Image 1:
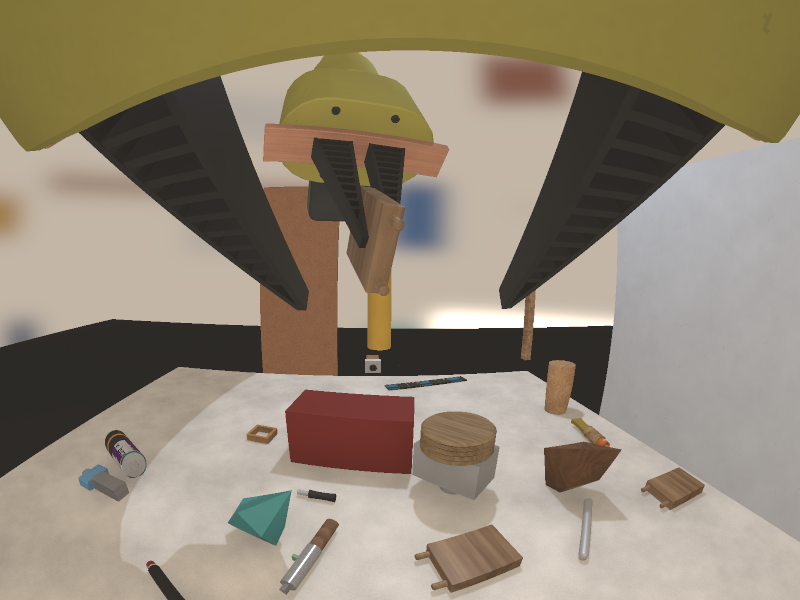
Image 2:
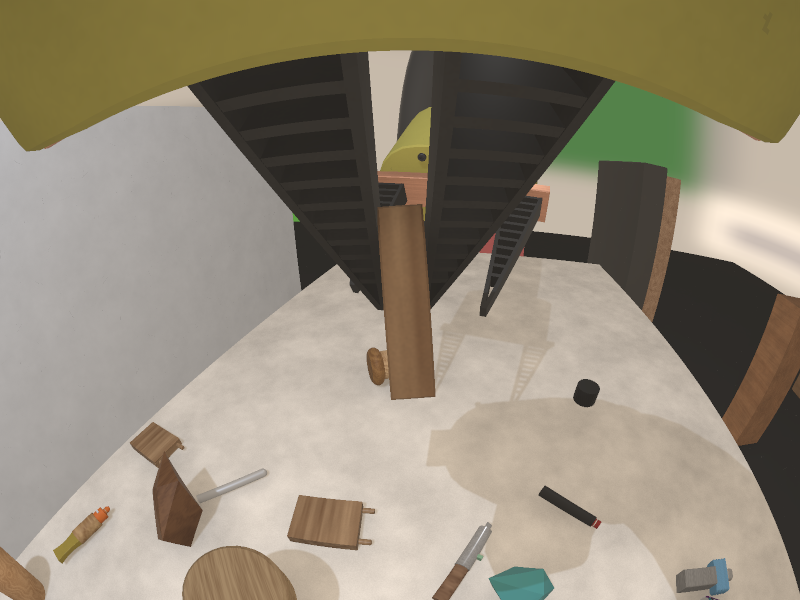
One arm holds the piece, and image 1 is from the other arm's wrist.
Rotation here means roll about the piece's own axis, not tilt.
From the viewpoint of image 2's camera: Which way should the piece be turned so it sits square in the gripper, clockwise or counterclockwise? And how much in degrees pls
clockwise, 4°

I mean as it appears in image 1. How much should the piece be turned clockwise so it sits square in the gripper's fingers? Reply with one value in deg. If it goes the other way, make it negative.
-4

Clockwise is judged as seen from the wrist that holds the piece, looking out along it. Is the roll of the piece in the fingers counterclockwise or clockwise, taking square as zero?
counterclockwise
